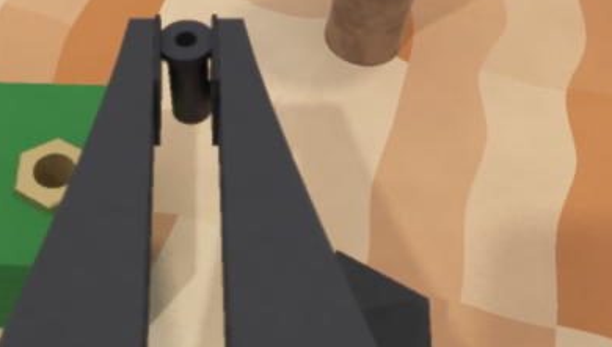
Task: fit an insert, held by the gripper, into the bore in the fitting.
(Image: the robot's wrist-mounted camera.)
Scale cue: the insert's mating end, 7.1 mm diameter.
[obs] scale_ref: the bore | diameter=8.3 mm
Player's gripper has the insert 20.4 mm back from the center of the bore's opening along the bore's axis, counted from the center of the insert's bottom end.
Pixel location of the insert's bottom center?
(191, 109)
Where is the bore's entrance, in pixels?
(54, 170)
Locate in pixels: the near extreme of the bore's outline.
(53, 188)
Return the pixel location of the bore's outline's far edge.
(54, 153)
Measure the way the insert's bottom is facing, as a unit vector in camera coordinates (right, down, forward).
[0.06, 0.72, 0.69]
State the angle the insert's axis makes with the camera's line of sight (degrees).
41
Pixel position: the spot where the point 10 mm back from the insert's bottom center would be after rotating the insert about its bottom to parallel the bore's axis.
(193, 72)
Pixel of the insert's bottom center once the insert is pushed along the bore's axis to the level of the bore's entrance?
(188, 176)
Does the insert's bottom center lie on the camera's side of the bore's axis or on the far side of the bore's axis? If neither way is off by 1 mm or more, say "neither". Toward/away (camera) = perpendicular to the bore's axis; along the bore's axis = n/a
camera's side
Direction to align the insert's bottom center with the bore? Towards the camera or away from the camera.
away
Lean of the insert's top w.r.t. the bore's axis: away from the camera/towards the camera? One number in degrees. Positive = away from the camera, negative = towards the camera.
2
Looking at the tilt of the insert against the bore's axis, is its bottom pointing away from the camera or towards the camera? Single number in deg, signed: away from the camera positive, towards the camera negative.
-2
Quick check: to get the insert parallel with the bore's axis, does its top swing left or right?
right
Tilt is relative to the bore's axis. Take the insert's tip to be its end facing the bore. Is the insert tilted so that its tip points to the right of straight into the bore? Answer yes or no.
yes
